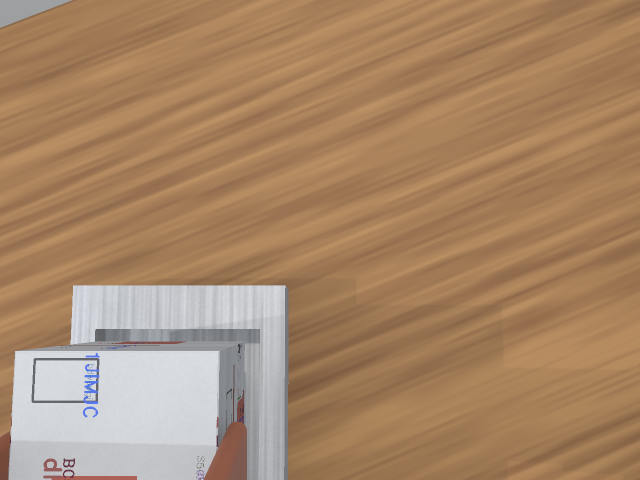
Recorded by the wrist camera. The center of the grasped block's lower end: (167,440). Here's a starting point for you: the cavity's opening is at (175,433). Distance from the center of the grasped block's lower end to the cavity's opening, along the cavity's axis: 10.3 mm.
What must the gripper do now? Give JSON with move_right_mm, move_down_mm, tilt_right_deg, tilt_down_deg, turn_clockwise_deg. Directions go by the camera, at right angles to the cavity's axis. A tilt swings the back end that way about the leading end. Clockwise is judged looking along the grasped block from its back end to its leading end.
{"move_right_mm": 0.0, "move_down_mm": 0.0, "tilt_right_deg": 0, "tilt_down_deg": 0, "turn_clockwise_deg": 0}
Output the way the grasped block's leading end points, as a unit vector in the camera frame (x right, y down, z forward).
[0.00, 0.12, 0.99]
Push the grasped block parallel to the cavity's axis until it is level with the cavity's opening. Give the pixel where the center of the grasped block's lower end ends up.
(175,433)
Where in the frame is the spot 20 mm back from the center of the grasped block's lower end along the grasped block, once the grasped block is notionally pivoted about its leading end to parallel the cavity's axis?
(148,456)
